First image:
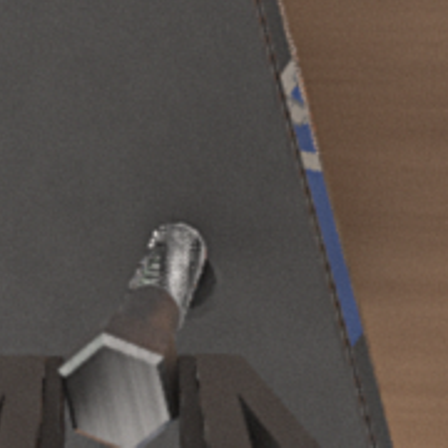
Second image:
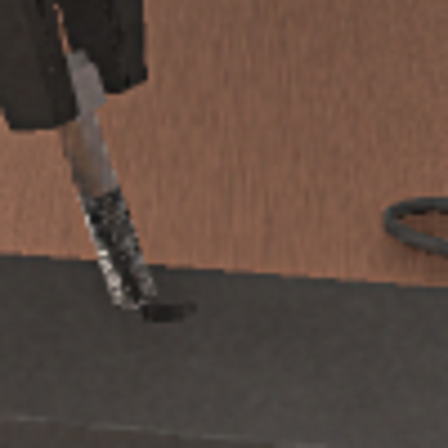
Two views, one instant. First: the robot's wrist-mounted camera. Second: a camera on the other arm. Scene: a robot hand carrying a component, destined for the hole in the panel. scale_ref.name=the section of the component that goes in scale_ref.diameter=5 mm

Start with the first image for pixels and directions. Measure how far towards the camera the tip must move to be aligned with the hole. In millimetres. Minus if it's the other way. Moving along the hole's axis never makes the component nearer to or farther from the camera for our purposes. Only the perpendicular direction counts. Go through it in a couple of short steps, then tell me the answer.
The first image: tip at (178, 249), hole at (182, 283)
The second image: tip at (135, 298), hole at (166, 309)
Let g be the gap along the axis, d the offset away from the first image's camera, and s the offset to the right in the first image
s ≈ -0.2 mm
In the first image it looks -2.9 mm out along the axis: 0.52 g + 0.85 d = -2.9
In the second image it looks 1.4 mm out along the axis: 0.92 g - 0.21 d + 0.33 s = 1.4
Solving: g = 0.7 mm, d = -3.8 mm
=> -3.8

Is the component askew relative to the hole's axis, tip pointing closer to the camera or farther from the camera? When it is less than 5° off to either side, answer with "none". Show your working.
Tip at (178, 249)
20 mm back along its center line: (137, 346)
If it were straight, that would be at (185, 388)
The difference has a component of 38.2 px closer to the camera
At about 11.68 px/mm, that's 38.2 / 11.68 = 3.3 mm
Its back end leans asin(3.3 / 20) = 9° that way, so its tip points farther from the camera
=> farther

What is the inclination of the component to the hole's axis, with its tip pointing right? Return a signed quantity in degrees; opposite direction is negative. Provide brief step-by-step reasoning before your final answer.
Tip at (178, 249)
20 mm back along its center line: (137, 346)
If it were straight, that would be at (185, 388)
The difference has a component of 45.0 px left
At about 13.2 px/mm, that's 45.0 / 13.2 = 3.4 mm
Its back end leans asin(3.4 / 20) = 10° that way, so its tip points right
=> 10

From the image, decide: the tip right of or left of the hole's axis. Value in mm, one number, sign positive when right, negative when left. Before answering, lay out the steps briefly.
Tip at (178, 249), hole at (182, 283)
Gap along the axis ≈ 0.7 mm
Pushed straight in, it lands at (178, 245)
Its miss has a component of 2.6 px left
Scale that way ≈ 11.39 px/mm
Offset = 2.6 / 11.39 = 0.2 mm
=> -0.2

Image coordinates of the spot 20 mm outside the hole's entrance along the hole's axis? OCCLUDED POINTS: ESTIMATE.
(189, 426)

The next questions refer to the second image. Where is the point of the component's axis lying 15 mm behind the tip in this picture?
(95, 180)

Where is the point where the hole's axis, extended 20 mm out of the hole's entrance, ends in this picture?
(154, 138)

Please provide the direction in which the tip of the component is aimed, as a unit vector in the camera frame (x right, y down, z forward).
[0.28, 0.77, 0.57]

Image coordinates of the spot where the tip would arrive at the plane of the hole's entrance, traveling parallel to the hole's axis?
(136, 304)

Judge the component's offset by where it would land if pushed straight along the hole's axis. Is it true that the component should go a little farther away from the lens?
No
